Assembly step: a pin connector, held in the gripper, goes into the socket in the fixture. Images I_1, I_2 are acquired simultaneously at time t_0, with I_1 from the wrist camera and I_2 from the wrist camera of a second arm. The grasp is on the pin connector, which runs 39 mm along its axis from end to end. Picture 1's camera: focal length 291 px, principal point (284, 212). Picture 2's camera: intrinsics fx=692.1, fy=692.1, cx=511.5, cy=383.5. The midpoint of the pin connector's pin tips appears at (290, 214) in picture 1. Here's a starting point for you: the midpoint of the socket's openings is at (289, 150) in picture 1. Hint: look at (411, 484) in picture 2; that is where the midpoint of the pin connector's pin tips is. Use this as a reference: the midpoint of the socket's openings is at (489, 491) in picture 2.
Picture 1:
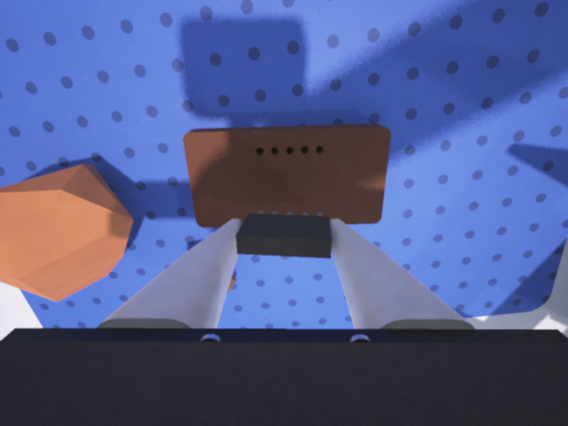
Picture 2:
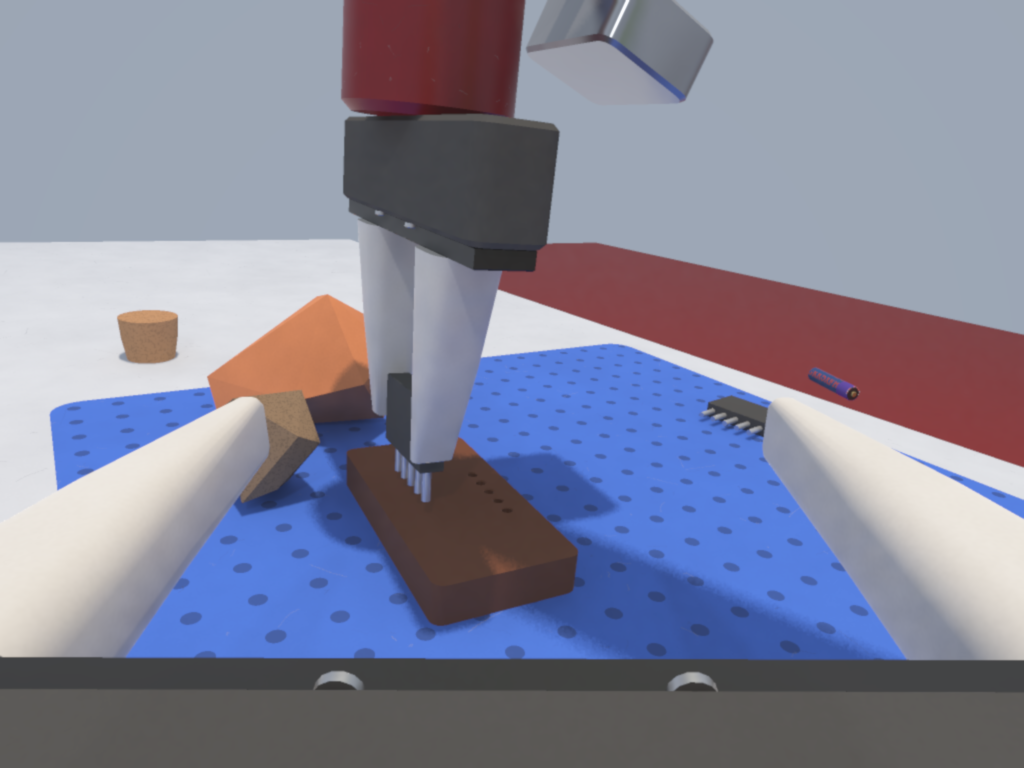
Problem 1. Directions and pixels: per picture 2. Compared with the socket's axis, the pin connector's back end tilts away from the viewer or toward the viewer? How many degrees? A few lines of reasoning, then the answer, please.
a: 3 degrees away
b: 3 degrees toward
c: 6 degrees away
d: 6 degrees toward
Leading end at (411, 484)
10 mm back along its center line: (412, 459)
If it were straight, that would be at (412, 460)
The difference has a component of 1.1 px away from the viewer
At about 1.15 px/mm, that's 1.1 / 1.15 = 1.0 mm
Its back end leans asin(1.0 / 10) = 6° that way, so its leading end points toward the viewer
Final answer: c

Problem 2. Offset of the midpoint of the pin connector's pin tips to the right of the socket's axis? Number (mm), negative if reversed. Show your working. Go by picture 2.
Leading end at (411, 484), socket at (489, 491)
Gap along the axis ≈ 8.2 mm
Pushed straight in, it lands at (410, 503)
Its miss has a component of 77.2 px to the left
Scale that way ≈ 2.54 px/mm
Offset = 77.2 / 2.54 = 30.4 mm
Final answer: -30.4

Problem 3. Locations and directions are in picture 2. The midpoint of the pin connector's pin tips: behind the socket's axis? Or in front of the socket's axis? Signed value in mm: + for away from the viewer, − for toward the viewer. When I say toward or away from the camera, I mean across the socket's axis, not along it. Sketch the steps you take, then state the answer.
Leading end at (411, 484), socket at (489, 491)
Gap along the axis ≈ 8.2 mm
Pushed straight in, it lands at (410, 503)
Its miss has a component of 16.0 px toward the viewer
Scale that way ≈ 1.21 px/mm
Offset = 16.0 / 1.21 = 13.2 mm
Final answer: -13.2
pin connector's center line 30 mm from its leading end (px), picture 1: (284, 238)
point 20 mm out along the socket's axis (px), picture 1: (290, 159)
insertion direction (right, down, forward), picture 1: [0.00, -0.40, 0.92]
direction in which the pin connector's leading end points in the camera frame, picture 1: [0.10, -0.36, 0.93]
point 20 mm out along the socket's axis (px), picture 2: (492, 446)
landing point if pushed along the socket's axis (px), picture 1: (289, 208)
